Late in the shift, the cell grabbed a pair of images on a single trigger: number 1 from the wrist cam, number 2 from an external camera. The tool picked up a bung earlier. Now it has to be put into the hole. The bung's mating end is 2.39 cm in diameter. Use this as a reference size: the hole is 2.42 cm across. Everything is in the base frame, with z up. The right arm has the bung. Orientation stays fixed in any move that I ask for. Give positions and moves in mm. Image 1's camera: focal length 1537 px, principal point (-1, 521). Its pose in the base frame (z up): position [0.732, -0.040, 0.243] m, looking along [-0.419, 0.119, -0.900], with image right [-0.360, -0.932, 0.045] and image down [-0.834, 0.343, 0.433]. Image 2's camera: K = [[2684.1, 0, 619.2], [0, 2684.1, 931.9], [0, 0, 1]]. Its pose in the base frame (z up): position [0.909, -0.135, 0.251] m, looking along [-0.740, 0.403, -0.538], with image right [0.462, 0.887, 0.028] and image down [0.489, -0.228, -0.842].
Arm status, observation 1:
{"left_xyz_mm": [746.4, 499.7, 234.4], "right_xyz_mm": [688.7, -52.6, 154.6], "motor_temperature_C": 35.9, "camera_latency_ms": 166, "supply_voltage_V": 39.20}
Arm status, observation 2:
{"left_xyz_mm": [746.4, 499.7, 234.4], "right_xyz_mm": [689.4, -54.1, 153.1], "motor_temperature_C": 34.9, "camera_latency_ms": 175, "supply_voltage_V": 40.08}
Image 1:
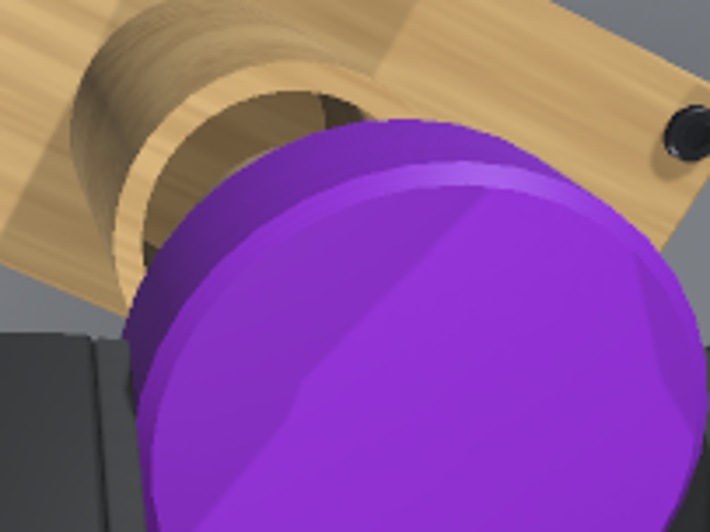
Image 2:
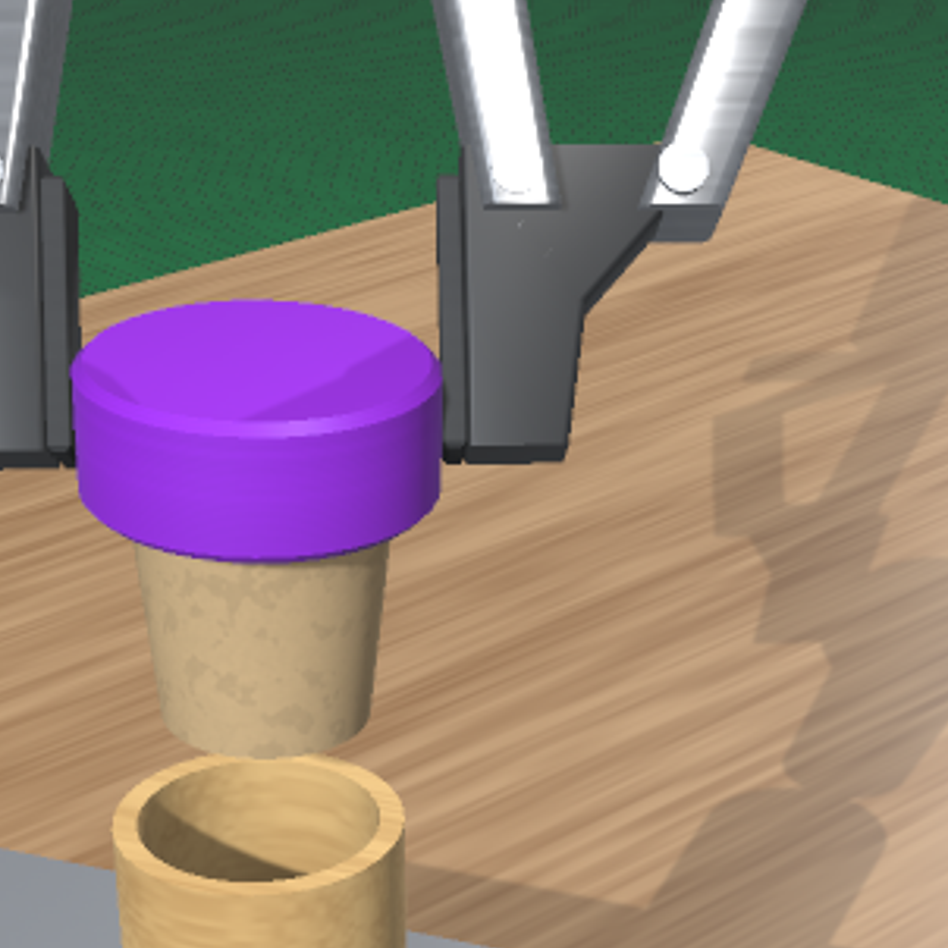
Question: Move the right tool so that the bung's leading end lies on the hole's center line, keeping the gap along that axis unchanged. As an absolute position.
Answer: [688.6, -55.2, 153.1]
